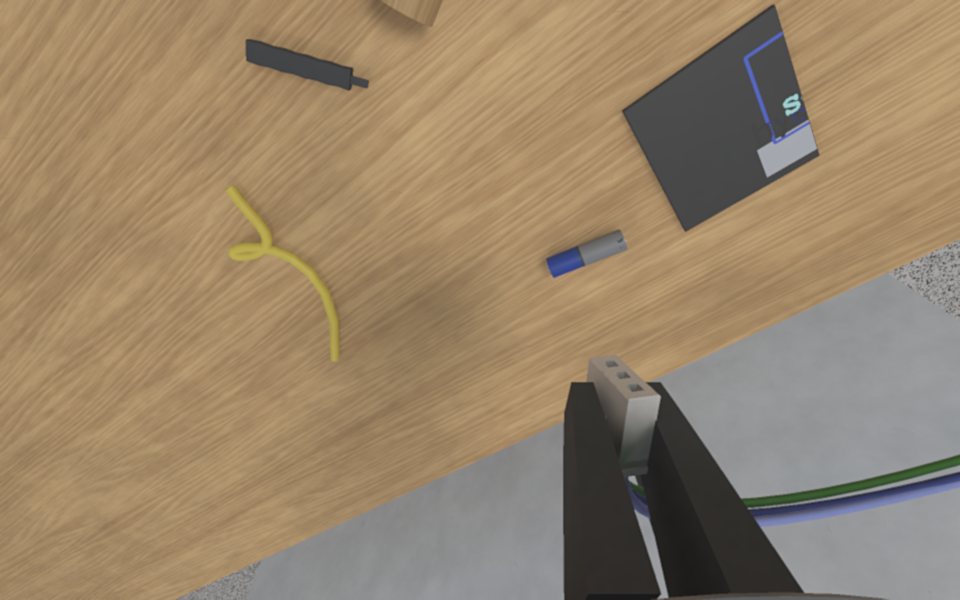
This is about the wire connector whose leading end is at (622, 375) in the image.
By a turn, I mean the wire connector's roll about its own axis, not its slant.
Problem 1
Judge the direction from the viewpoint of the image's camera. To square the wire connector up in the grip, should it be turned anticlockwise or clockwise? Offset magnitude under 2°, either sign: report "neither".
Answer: Clockwise
